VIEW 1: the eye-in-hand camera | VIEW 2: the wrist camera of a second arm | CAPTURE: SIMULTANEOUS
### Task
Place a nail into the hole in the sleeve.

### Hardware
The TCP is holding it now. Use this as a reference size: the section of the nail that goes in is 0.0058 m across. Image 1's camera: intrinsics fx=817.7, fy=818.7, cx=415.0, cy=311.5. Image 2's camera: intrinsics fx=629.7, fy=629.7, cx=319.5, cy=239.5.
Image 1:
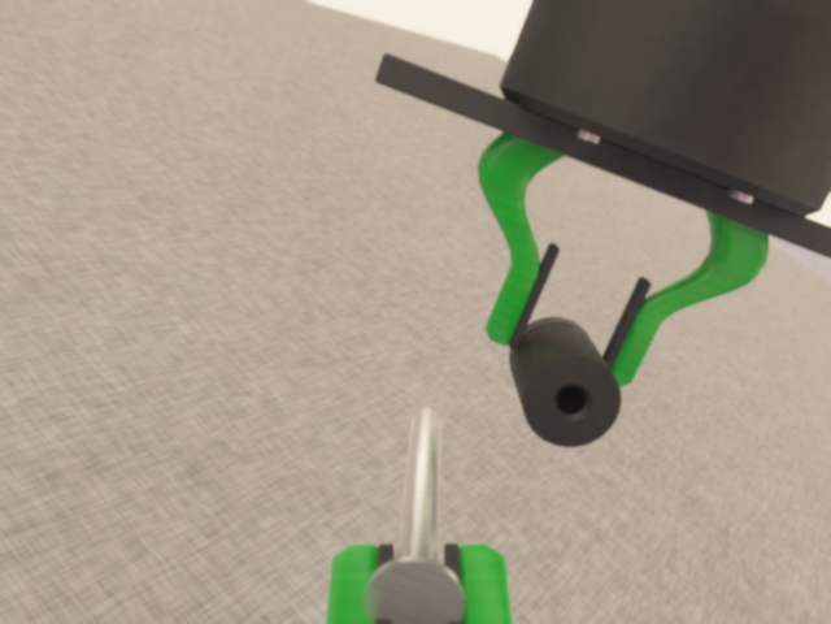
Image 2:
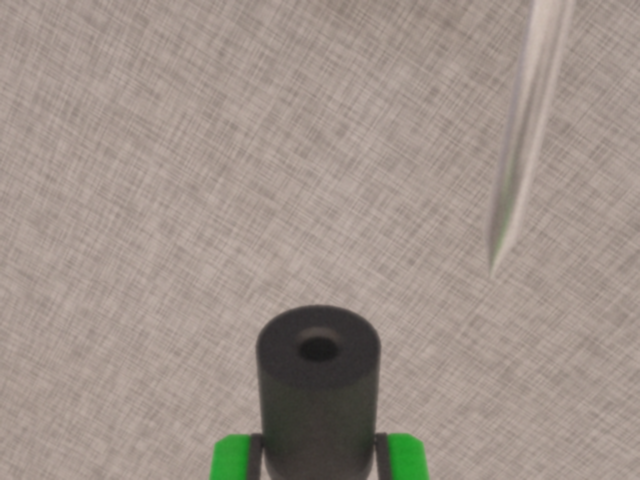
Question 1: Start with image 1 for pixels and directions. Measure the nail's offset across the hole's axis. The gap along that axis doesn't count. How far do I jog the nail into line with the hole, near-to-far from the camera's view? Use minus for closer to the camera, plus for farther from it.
+9.8 mm
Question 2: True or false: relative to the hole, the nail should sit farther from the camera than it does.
True
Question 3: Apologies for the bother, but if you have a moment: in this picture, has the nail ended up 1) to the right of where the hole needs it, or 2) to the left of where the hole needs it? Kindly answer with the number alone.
2
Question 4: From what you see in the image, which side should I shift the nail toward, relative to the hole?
The right
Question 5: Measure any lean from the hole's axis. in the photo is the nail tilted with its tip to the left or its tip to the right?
right
